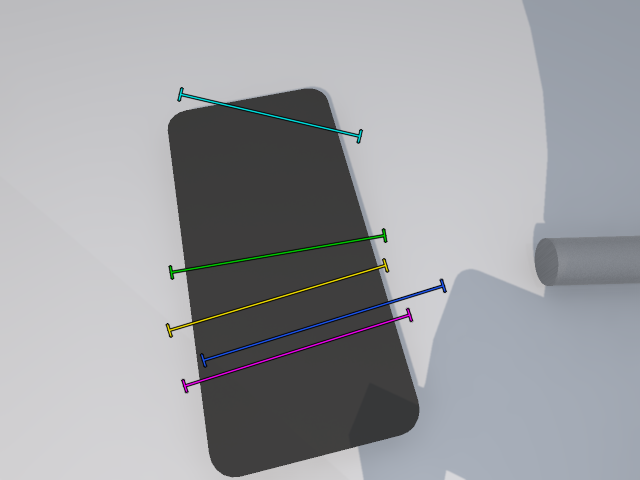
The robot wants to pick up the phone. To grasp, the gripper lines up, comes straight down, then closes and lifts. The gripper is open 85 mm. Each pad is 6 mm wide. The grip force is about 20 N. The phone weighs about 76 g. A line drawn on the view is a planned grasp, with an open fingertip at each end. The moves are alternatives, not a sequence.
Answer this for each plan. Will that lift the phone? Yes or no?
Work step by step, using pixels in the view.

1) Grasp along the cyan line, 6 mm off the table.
Open fingertips: (180, 94) and (359, 136)
Way in: clear.
The fingers overlap it by 3 mm from their tips.
They meet a corner or a slope.
That's too steep for friction to hold.
Answer: No

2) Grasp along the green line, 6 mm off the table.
Open fingertips: (171, 272) and (384, 235)
Way in: clear.
The fingers overlap it by 3 mm from their tips.
Width at the pads: 71 mm
Once gripped, the pads press on it head-on.
Weight: about 76 g
Center of mass: (278, 253), 1 mm horizontally from the middle of where it's gripped
The pads can hold that.
Answer: Yes

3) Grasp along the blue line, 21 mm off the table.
Open fingertips: (203, 360) and (443, 285)
Way in: clear.
Between the pads: nothing. They close 12 mm short of it.
Answer: No
